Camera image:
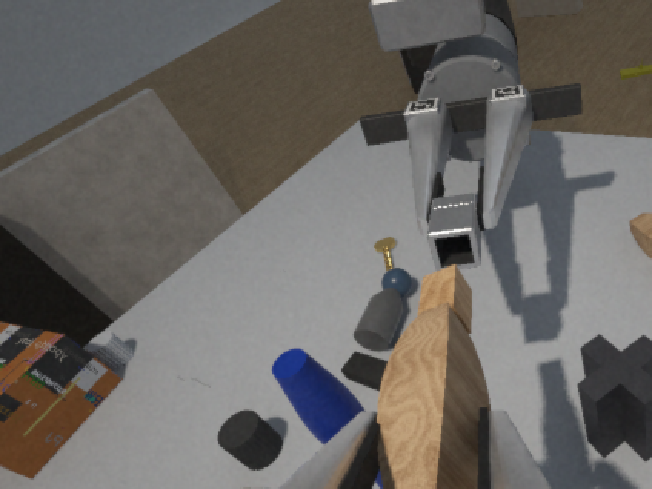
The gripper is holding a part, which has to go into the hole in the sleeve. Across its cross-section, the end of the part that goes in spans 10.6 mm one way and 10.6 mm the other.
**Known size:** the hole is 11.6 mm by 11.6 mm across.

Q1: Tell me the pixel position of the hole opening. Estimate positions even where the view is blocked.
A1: (454, 251)
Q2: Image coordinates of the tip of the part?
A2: (447, 282)
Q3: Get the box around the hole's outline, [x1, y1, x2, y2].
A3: [433, 234, 474, 267]
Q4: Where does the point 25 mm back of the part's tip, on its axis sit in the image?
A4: (443, 343)
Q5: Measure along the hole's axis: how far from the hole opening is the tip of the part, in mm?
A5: 20.8 mm
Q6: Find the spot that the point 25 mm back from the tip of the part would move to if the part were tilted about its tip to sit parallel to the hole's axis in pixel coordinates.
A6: (443, 343)
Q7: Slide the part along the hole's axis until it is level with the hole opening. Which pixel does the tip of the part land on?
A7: (450, 243)
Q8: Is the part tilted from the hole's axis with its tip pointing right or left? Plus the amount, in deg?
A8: 0°
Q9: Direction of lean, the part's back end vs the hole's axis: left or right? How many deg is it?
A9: 0°
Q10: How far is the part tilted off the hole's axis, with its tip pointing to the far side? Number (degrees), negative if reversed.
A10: 0
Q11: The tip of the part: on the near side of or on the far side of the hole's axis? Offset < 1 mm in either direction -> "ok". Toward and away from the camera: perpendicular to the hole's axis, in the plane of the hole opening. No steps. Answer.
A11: Near side
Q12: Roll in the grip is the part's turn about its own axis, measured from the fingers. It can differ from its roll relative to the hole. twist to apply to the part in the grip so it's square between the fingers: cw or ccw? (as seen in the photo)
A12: cw
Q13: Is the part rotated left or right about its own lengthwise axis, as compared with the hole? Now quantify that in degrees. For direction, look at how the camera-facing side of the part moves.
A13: 16° left
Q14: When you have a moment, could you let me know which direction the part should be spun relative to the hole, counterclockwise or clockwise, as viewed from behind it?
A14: Clockwise
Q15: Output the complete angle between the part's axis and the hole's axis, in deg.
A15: 0
